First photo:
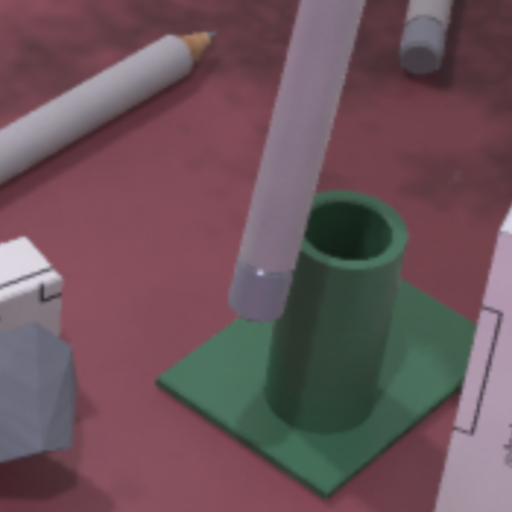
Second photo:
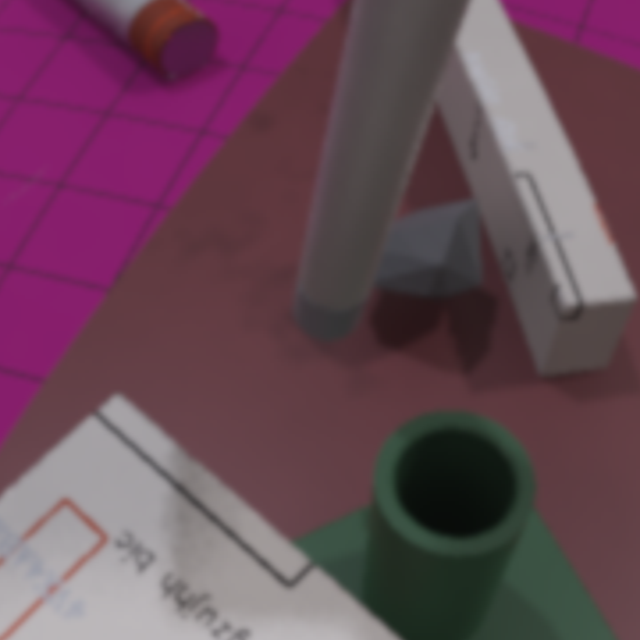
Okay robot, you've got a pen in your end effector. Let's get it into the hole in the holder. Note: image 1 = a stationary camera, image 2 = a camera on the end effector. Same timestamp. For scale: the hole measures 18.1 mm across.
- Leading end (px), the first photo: (254, 309)
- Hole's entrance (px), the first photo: (348, 228)
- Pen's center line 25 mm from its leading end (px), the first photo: (282, 197)
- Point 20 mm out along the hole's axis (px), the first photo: (361, 150)
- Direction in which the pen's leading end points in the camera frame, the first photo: [-0.19, 0.80, 0.56]
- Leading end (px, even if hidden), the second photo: (326, 312)
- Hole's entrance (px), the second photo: (455, 480)
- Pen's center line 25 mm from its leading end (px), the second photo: (347, 231)
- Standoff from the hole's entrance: 0.2 cm
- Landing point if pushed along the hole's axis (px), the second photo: (326, 320)
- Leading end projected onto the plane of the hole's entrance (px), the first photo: (253, 317)

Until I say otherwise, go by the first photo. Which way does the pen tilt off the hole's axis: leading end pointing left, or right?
Left

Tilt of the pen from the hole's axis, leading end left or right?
Left

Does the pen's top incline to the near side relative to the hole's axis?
No

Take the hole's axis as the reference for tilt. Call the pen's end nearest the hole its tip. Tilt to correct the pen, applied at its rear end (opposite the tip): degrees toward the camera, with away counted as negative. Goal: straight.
10°

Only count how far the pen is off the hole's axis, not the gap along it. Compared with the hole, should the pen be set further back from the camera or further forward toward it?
Further back

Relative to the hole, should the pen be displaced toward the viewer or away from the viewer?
Away from the viewer

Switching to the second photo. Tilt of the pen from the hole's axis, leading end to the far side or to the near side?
Far side

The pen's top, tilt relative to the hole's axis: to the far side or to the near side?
Near side
